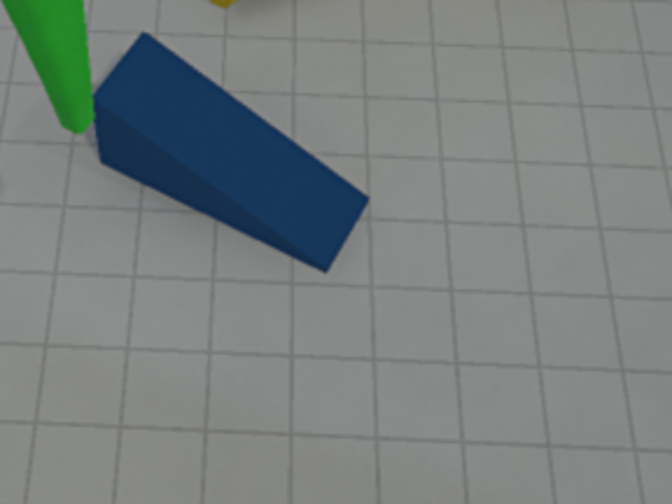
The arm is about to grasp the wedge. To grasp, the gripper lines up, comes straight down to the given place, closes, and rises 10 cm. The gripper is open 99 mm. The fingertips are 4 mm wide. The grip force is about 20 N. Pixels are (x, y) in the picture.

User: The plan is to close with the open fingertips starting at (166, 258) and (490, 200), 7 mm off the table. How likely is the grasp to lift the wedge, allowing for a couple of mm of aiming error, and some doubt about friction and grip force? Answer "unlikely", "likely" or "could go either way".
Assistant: unlikely
